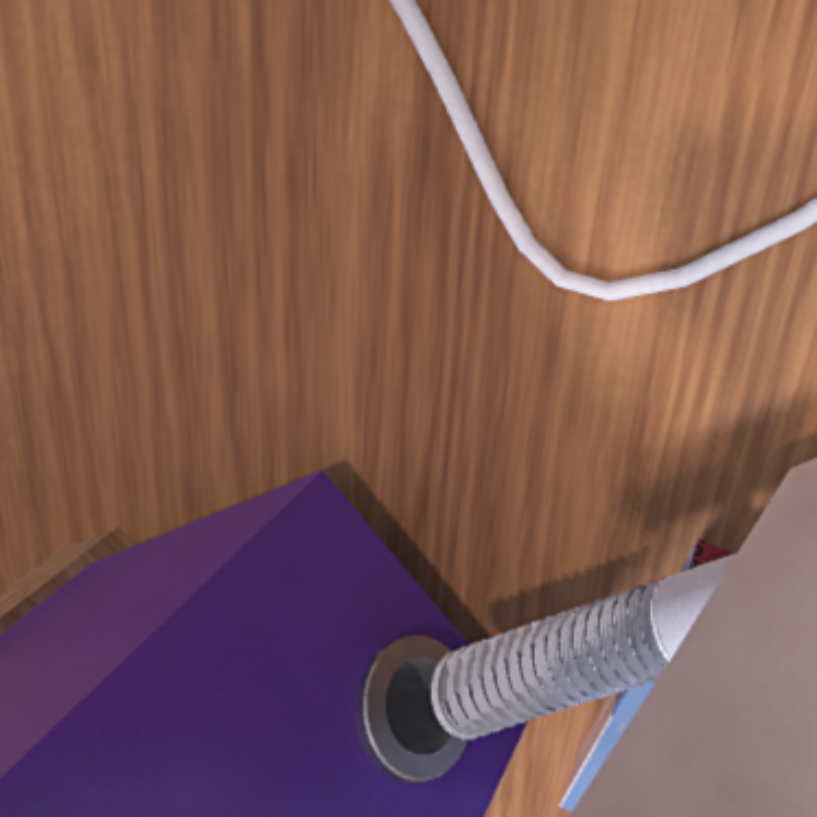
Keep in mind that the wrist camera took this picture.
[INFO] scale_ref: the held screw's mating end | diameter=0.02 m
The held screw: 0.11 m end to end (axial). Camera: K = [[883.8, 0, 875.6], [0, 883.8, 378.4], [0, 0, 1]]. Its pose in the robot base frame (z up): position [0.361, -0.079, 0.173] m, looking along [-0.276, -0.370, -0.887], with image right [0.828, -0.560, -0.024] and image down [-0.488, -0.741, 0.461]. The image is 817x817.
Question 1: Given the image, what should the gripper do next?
It's lined up and straight, so guide it straight in.
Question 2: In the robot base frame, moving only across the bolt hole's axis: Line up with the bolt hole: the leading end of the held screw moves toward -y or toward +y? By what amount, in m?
0.0000 m
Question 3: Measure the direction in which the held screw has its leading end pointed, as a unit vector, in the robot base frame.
[-0.98, 0.19, 0.01]
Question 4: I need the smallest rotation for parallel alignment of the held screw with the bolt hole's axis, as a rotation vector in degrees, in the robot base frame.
[0, 0, 0]
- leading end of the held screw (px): (462, 694)
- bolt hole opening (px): (423, 705)
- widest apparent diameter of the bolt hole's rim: 97 px
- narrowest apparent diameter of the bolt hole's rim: 72 px
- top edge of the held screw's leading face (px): (453, 653)
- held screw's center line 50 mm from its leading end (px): (660, 628)
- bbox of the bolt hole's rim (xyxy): [385, 657, 458, 754]
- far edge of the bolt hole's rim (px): (456, 694)
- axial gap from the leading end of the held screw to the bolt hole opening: 0.0108 m
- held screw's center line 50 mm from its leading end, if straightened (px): (660, 629)
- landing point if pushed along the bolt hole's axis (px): (422, 707)
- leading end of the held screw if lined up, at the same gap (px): (463, 692)
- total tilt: 0°
